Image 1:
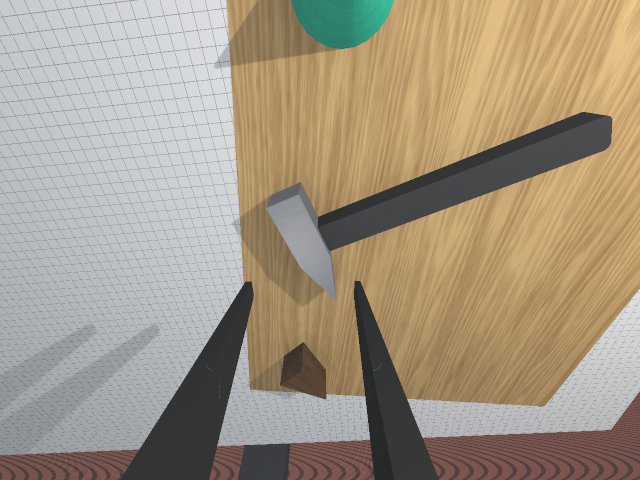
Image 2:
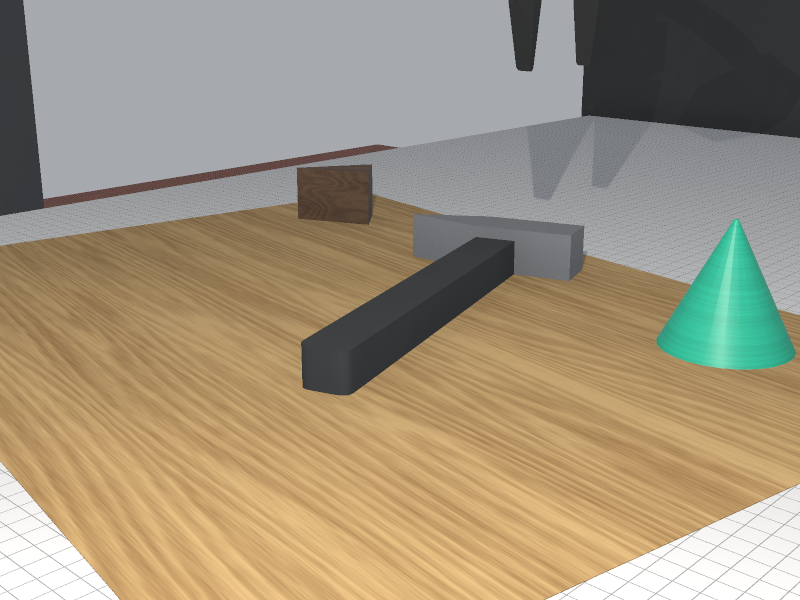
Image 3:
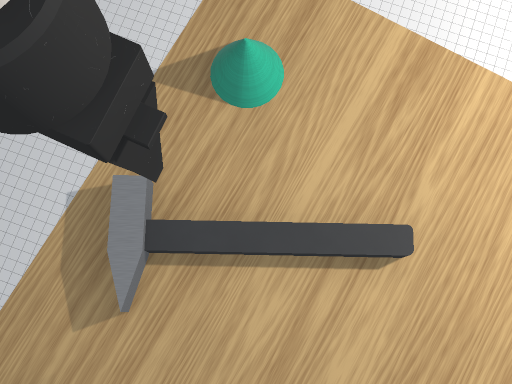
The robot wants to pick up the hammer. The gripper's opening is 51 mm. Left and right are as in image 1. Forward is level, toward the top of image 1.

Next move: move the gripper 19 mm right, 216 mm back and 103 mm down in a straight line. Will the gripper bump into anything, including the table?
Yes.
